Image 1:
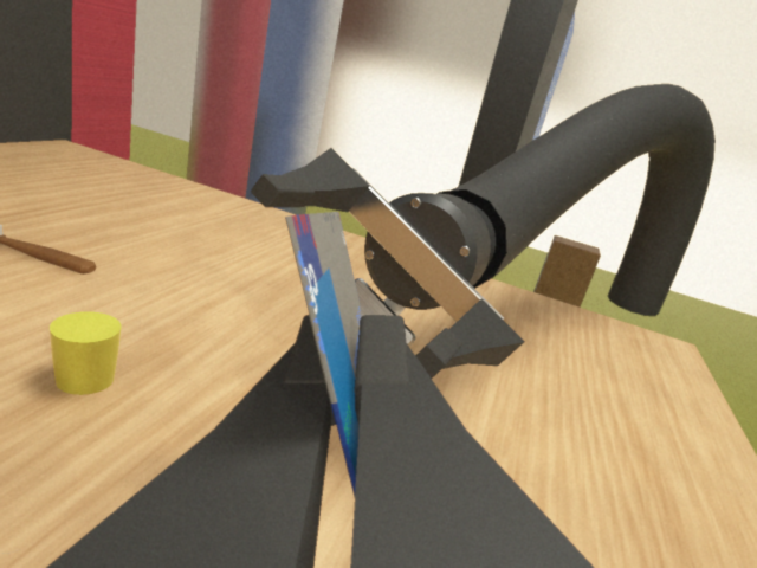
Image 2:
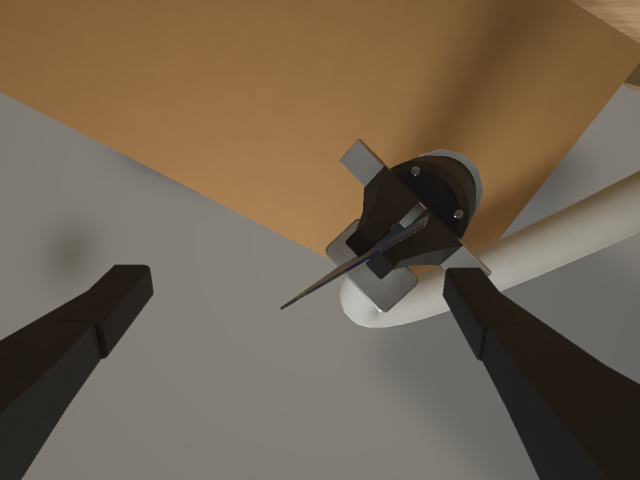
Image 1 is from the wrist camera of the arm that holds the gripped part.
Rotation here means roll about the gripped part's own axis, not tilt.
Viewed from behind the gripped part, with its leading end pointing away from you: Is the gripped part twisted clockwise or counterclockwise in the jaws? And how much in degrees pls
Counterclockwise, 13°

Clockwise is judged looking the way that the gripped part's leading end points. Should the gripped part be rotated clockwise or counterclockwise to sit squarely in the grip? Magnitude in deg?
Clockwise, 13°

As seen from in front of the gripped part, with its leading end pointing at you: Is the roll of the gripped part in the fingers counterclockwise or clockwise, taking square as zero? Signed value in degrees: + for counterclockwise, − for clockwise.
-13
